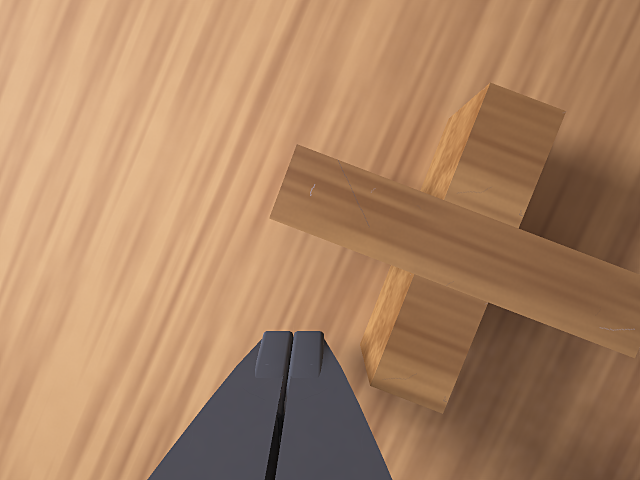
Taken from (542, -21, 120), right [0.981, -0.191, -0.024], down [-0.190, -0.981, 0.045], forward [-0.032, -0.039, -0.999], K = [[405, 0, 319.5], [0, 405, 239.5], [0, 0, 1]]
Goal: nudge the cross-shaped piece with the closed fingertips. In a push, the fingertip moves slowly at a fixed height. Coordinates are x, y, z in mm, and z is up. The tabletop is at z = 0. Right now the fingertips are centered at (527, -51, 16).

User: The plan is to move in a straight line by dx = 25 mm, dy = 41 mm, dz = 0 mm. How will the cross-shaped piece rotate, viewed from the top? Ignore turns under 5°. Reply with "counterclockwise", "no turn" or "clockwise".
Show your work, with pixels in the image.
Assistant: The push goes from (294, 344) to (358, 170).
In the image, it goes mostly up.
The center of mass is at (446, 247).
The push's line passes left of the center of mass.
Pushing up, left of the center of mass, turns it clockwise.
Answer: clockwise

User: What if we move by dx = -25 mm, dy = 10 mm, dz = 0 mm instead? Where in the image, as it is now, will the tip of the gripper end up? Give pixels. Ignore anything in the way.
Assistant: (193, 323)
